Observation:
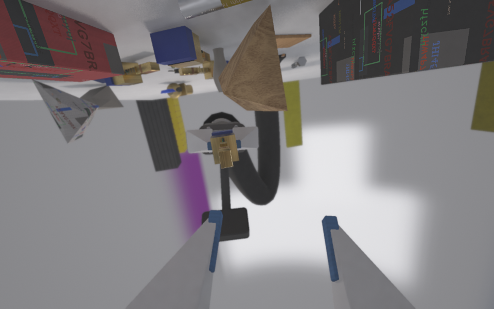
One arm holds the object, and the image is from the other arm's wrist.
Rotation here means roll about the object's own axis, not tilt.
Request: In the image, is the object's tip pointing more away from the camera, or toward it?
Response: toward

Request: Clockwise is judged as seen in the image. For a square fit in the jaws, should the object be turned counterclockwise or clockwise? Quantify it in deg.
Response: clockwise, 6 degrees

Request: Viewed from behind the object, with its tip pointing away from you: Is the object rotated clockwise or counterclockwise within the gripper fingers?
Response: clockwise
